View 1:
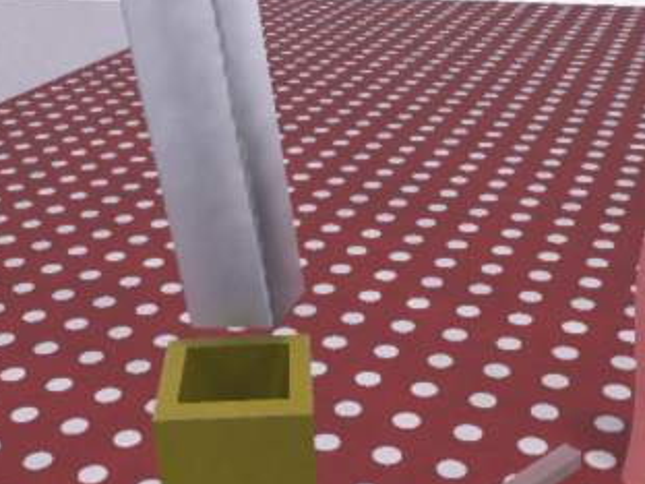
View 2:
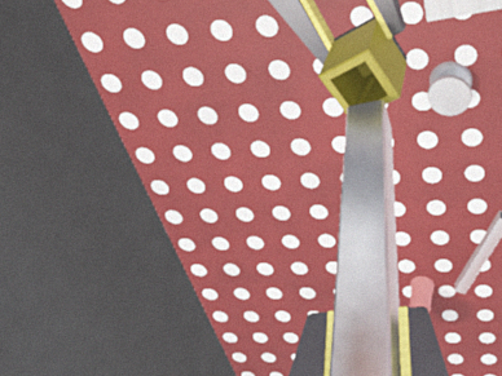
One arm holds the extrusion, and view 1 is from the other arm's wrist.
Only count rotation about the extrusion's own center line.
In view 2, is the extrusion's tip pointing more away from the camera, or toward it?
away
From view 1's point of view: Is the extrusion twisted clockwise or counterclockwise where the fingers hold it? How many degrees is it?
counterclockwise, 9 deg
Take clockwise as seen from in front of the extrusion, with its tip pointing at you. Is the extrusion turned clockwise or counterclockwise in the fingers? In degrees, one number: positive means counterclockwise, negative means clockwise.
-9
